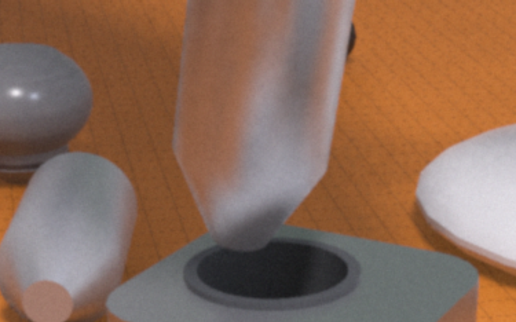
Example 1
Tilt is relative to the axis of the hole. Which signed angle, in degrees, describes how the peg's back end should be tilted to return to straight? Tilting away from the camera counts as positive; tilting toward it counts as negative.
+6°

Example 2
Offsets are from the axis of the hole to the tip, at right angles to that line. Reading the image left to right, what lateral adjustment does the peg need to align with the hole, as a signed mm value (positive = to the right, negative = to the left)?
+5 mm

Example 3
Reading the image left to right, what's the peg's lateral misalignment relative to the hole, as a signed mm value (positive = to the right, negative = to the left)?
-5 mm

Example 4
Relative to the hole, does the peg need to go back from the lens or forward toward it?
Forward toward the lens, 1 mm.

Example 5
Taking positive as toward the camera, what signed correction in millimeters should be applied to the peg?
+1 mm

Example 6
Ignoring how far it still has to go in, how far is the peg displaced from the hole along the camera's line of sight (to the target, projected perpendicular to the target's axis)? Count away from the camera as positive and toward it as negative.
+1 mm

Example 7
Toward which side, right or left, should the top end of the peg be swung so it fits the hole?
left

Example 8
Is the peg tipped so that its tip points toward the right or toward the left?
Its tip points toward the left.

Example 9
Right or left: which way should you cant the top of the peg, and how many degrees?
Left, 8 degrees
